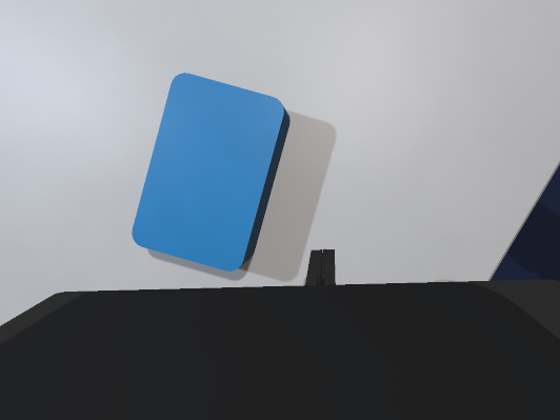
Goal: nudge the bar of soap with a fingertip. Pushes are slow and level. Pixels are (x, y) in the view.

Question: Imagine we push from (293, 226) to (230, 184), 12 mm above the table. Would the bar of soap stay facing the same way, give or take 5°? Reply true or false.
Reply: true
